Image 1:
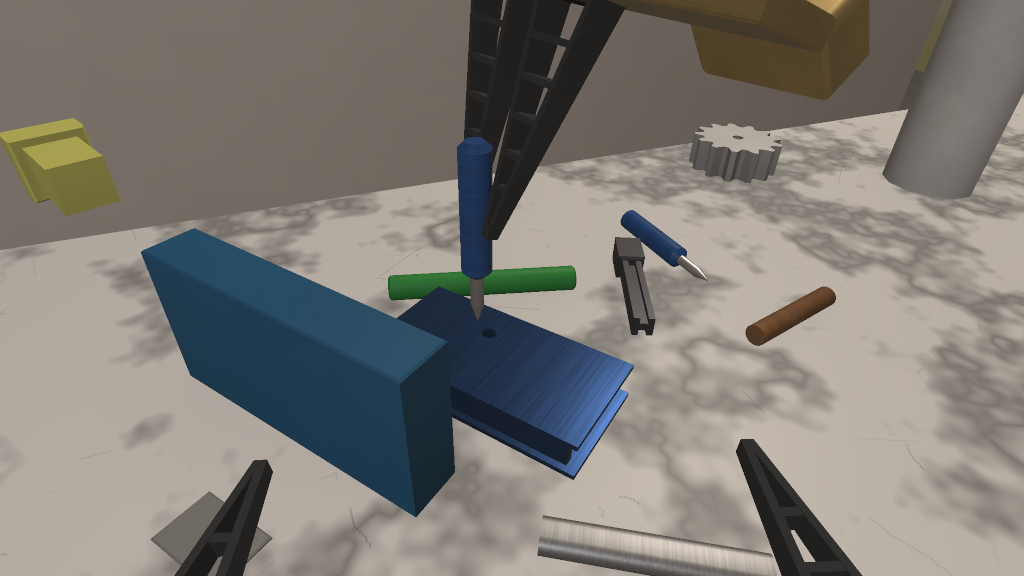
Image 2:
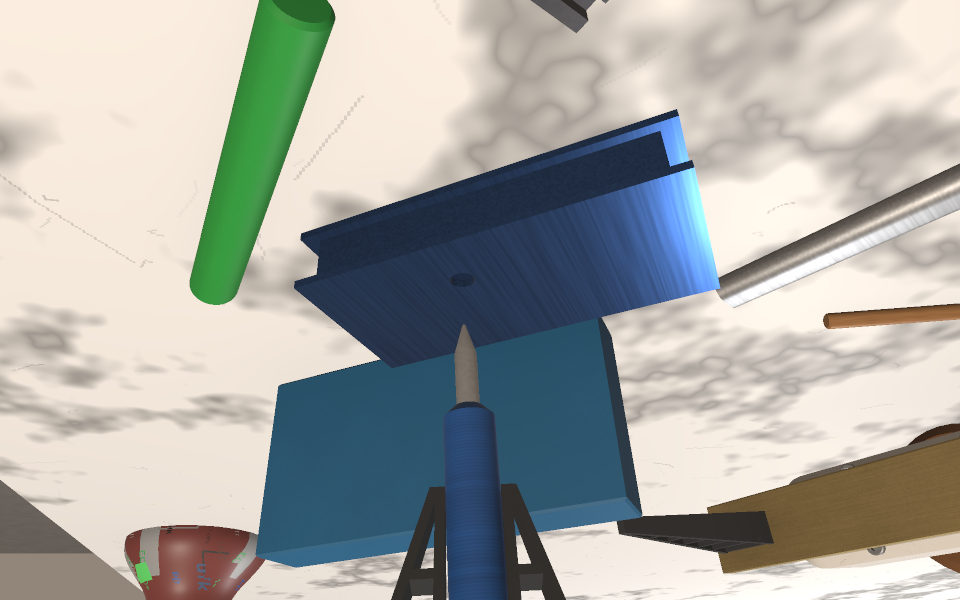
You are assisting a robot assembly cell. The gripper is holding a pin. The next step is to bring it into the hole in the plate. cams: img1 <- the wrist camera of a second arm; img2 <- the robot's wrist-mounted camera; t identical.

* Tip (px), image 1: (477, 318)
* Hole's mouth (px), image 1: (489, 333)
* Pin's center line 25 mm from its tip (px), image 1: (476, 252)
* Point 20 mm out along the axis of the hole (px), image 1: (488, 283)
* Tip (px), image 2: (463, 325)
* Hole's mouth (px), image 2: (462, 280)
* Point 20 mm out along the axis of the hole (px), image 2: (465, 372)
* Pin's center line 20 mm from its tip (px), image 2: (469, 422)
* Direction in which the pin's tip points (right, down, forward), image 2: [-0.06, -0.85, 0.53]
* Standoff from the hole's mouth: 0.0078 m
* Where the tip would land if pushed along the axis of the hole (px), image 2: (462, 292)
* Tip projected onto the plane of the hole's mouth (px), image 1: (478, 337)
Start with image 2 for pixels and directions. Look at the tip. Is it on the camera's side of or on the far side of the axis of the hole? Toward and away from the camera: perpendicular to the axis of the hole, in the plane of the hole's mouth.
Far side
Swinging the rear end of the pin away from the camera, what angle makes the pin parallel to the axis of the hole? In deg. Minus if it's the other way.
-1
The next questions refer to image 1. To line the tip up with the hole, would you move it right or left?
Right
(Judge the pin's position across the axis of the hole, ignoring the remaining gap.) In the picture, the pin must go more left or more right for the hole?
More right
